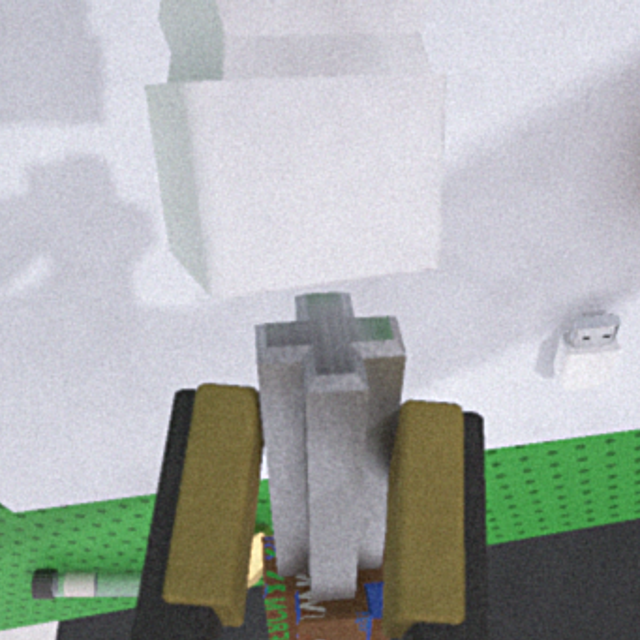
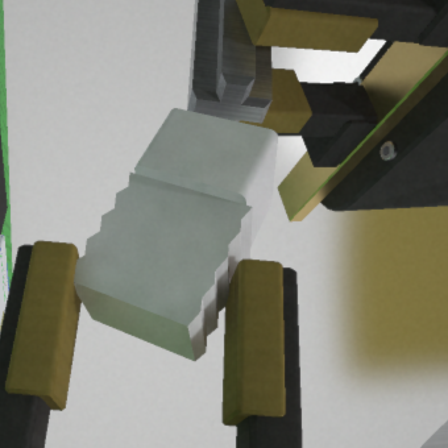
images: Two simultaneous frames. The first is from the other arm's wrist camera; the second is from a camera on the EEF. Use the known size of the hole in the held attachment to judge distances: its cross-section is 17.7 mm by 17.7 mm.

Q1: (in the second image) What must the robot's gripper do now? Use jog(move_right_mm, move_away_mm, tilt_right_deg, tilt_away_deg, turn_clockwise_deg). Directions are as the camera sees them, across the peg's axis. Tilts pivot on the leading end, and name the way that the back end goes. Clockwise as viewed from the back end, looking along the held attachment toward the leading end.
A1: jog(0.5, -3.4, 21, 4, 16)
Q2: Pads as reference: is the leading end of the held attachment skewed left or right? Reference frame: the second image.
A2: right
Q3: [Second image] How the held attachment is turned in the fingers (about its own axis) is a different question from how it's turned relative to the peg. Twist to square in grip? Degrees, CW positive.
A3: +12°
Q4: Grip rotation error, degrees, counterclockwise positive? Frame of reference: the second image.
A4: +12°
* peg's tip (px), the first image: (329, 331)
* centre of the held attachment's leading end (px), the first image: (295, 259)
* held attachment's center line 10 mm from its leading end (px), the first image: (288, 149)
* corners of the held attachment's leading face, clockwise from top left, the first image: (167, 251), (354, 230), (447, 269), (211, 301)
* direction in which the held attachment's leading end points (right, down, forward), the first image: [0.03, 0.88, 0.47]
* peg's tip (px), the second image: (228, 111)
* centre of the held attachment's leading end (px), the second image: (223, 159)
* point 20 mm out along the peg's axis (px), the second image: (225, 192)
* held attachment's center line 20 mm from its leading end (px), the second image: (182, 234)
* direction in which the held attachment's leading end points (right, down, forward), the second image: [0.45, -0.82, 0.36]
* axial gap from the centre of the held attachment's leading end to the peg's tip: 10 mm
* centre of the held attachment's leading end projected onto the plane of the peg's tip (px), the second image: (225, 123)
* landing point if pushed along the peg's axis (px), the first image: (298, 334)
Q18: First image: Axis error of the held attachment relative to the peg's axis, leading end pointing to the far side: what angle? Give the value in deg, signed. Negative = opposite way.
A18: -22
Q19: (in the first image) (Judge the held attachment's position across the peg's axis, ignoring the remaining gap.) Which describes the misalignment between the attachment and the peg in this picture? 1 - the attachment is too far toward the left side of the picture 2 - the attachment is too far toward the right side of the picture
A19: 1
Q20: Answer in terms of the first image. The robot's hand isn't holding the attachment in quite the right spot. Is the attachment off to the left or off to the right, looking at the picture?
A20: It's off to the left.
